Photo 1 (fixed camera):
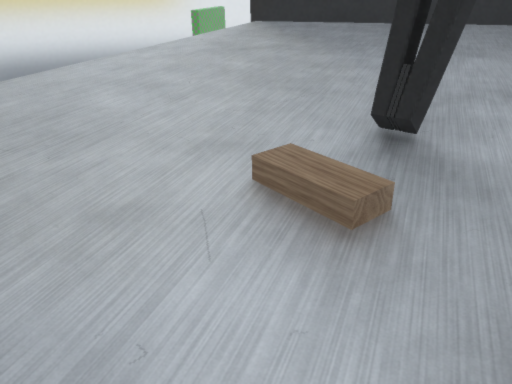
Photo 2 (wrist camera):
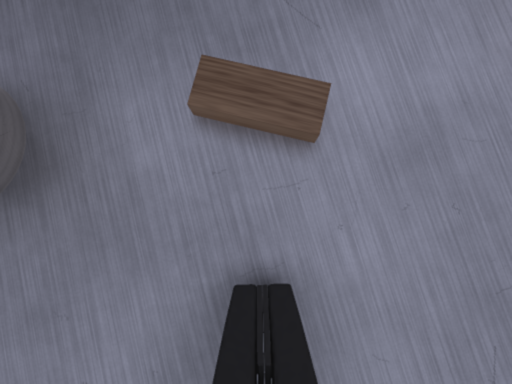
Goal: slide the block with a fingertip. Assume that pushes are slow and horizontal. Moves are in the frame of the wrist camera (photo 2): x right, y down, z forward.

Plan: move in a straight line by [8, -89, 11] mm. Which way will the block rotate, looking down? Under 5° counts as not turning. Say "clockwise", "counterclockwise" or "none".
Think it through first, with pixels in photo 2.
The push goes from [262, 303] to [279, 101].
In photo 2, it goes mostly up.
The center of mass is at [259, 99].
The push's line passes right of the center of mass.
Pushing up, right of the center of mass, turns it counterclockwise.
Answer: counterclockwise

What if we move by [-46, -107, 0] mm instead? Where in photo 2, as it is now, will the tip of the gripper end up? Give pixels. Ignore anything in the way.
[154, 49]

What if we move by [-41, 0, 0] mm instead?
[165, 303]

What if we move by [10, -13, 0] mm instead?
[286, 271]

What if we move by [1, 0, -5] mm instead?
[264, 308]

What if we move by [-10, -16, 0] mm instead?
[239, 264]
